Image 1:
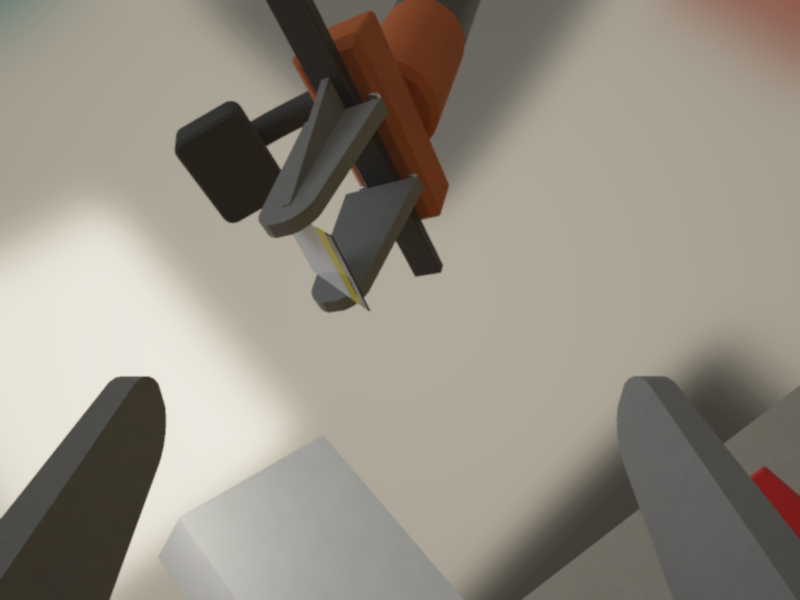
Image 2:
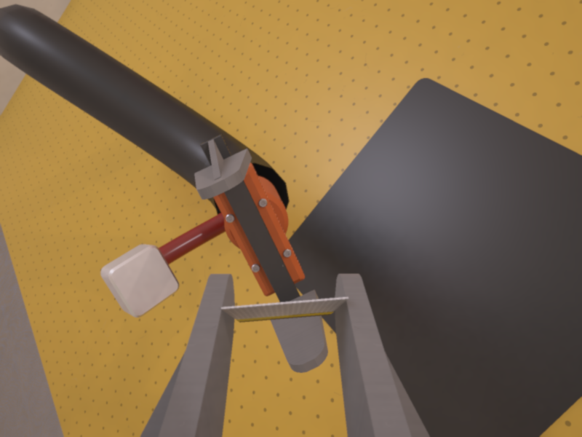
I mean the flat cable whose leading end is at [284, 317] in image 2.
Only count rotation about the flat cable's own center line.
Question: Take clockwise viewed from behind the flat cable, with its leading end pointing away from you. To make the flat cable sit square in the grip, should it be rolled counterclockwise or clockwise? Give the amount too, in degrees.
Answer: 5° clockwise
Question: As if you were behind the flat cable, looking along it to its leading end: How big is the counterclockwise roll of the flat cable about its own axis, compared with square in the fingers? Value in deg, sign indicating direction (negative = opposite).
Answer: 5
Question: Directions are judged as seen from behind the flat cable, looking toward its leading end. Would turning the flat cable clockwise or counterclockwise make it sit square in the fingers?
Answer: clockwise
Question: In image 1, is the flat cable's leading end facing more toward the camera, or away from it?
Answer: toward
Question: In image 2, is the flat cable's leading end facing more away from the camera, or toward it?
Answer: away
